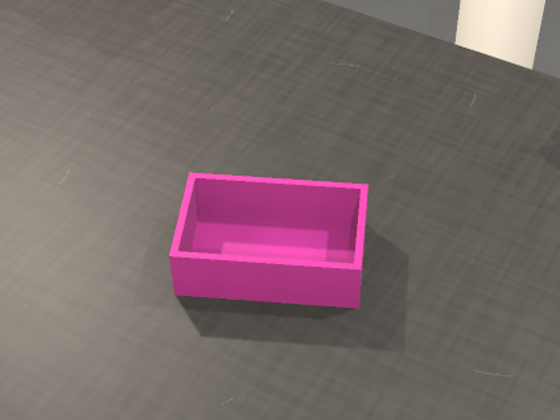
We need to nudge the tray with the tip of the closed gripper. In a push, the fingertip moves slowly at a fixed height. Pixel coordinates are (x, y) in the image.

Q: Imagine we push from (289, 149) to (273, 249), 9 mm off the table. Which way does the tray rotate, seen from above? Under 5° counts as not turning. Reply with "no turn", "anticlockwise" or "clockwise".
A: no turn
